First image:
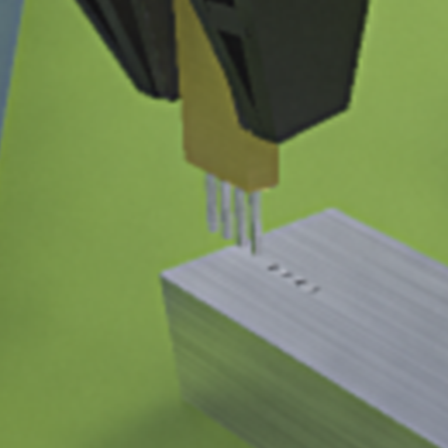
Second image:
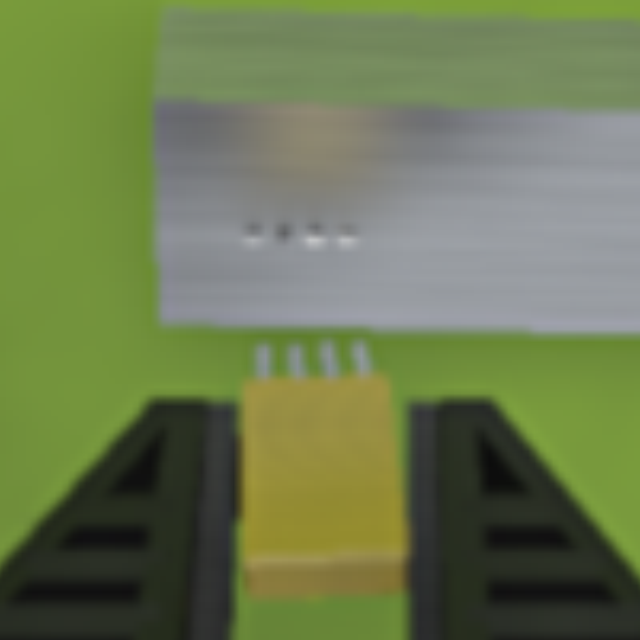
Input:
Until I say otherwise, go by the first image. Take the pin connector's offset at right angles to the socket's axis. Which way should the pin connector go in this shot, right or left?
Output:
It should go right.

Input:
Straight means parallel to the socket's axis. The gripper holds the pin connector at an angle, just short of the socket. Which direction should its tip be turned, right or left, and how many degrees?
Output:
Right, 6 degrees

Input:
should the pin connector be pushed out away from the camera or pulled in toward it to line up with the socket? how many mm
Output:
pushed out away from the camera, 3.9 mm

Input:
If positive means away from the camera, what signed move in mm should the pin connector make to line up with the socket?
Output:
+3.9 mm

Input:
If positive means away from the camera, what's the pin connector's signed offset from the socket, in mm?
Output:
-3.9 mm
